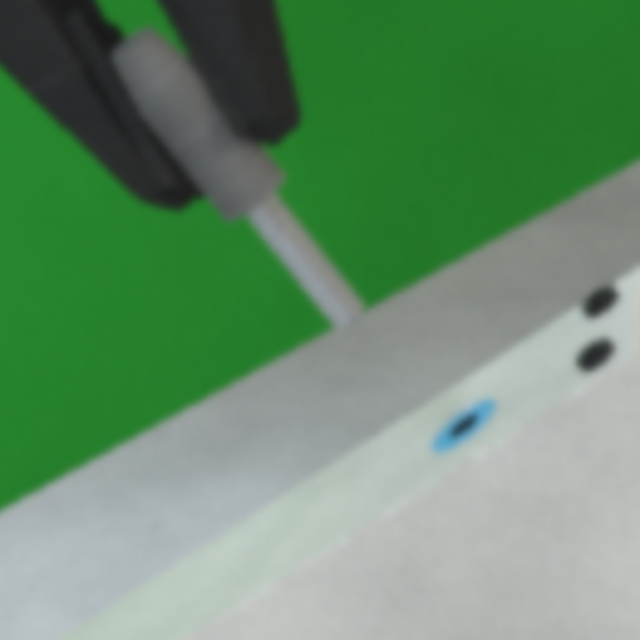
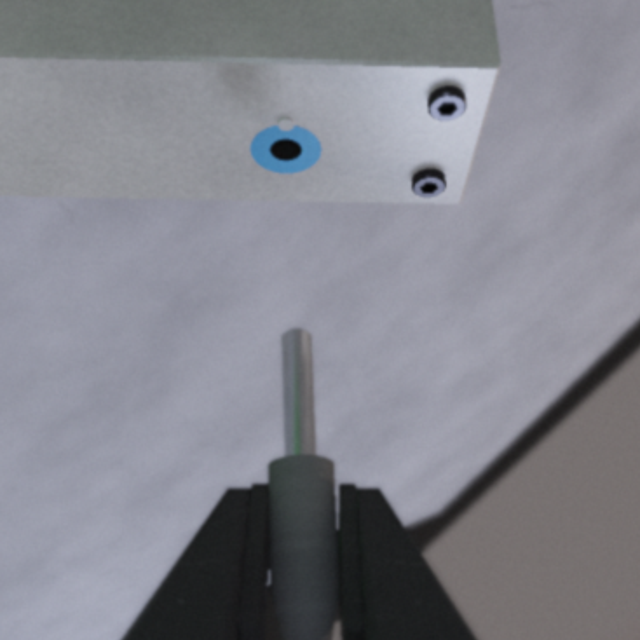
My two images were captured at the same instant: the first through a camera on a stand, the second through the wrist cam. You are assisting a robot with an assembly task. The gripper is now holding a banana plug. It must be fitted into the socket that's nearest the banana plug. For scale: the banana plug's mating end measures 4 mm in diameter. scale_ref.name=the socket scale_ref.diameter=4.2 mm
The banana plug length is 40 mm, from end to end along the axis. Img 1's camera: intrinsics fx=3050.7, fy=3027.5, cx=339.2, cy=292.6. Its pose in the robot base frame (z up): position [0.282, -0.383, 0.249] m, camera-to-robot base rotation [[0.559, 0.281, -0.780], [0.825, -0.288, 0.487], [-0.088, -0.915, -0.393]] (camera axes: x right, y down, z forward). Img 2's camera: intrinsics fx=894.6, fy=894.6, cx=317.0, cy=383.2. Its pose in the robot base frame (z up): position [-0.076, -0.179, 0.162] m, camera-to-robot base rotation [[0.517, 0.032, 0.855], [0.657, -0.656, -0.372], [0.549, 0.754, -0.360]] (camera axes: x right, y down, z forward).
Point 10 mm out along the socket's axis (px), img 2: (285, 211)
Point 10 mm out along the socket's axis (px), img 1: (411, 361)
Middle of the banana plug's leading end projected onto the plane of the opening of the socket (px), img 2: (296, 201)
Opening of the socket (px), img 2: (285, 149)
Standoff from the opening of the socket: 21.3 mm
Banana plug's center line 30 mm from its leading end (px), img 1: (187, 112)
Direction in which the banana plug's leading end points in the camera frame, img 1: [0.59, 0.74, 0.32]
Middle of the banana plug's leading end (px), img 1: (351, 318)
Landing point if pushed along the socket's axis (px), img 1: (467, 459)
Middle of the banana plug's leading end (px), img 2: (296, 332)
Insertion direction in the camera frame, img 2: [-0.01, -0.89, 0.45]

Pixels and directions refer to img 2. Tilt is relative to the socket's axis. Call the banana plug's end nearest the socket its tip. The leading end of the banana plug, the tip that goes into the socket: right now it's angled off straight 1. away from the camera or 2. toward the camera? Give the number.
2

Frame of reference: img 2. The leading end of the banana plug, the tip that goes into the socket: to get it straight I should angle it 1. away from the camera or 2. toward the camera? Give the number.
1

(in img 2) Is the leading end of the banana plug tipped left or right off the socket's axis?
Left

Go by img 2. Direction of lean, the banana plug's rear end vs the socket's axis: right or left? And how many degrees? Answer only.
Right, 2°

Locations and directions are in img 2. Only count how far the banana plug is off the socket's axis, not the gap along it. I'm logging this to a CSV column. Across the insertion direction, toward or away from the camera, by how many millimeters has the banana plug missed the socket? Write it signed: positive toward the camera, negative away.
-10.5
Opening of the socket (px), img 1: (463, 426)
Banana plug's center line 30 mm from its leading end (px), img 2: (304, 563)
